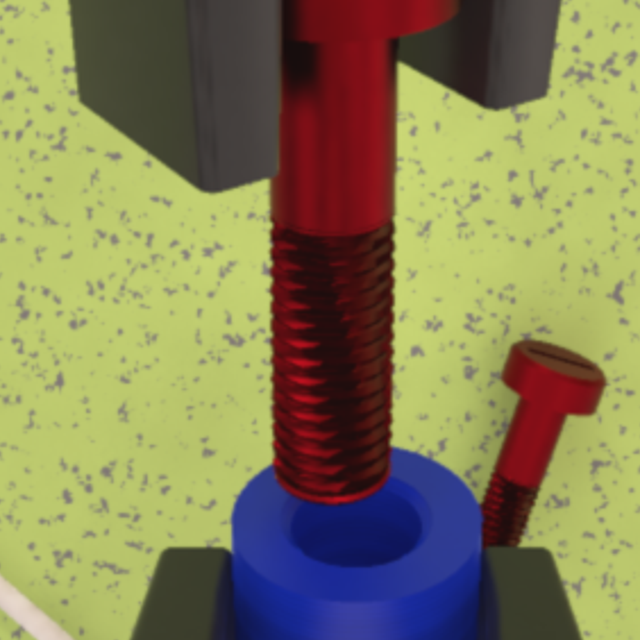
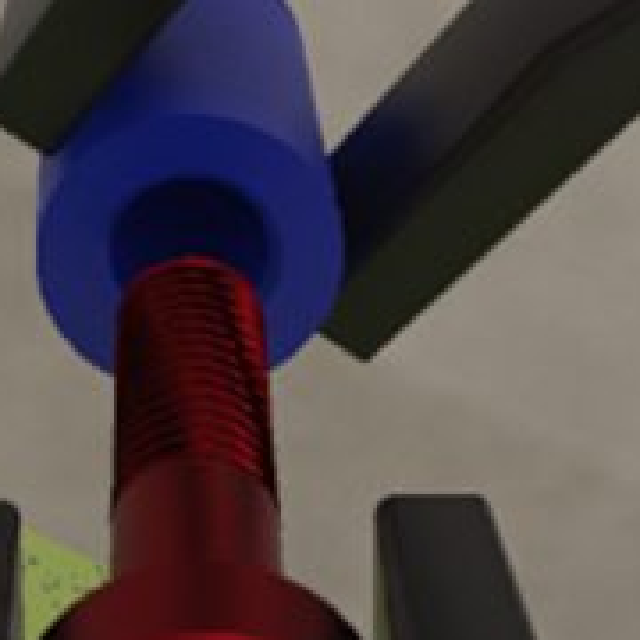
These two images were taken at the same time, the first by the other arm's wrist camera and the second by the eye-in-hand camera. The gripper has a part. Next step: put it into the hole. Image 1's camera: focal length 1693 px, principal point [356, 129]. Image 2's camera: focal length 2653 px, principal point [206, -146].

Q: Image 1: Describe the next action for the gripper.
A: Move the part 2.0 mm right and 2.8 mm to the near side. Then guide it straight in.
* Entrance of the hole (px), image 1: [356, 517]
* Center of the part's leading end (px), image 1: [332, 472]
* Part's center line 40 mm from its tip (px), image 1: [332, 13]
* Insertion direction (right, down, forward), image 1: [0.00, 0.90, 0.43]
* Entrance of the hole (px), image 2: [189, 256]
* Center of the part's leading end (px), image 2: [190, 320]
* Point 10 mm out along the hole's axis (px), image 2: [195, 328]
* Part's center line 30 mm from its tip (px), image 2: [196, 589]
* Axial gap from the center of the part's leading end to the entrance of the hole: 2.4 mm
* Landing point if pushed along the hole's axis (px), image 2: [189, 303]
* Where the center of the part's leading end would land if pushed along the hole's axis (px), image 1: [332, 496]
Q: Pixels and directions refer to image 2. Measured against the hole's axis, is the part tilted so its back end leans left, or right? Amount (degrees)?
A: Left, 2°
